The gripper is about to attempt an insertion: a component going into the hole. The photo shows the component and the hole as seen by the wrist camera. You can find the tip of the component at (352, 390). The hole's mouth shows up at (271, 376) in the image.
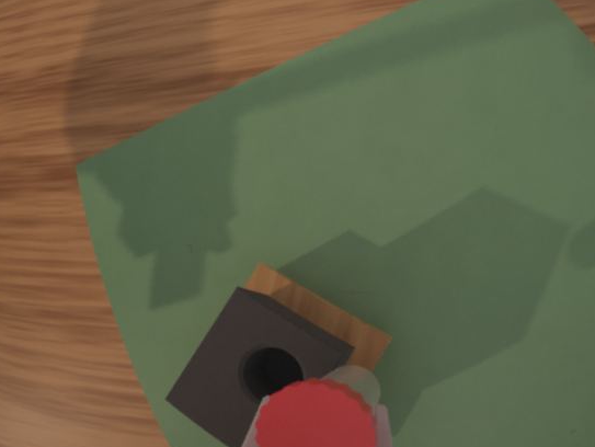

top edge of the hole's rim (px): (272, 347)
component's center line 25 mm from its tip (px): (344, 400)
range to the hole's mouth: 19.2 cm
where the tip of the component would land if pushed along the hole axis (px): (352, 390)
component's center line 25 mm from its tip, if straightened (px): (344, 400)
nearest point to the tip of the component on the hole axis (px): (270, 376)

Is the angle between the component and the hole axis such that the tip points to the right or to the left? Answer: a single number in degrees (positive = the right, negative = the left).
0

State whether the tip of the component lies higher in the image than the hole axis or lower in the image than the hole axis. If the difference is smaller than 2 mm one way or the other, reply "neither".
lower

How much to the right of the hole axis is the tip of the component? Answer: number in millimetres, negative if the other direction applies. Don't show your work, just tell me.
30.9

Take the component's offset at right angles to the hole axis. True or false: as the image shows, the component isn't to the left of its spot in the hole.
True
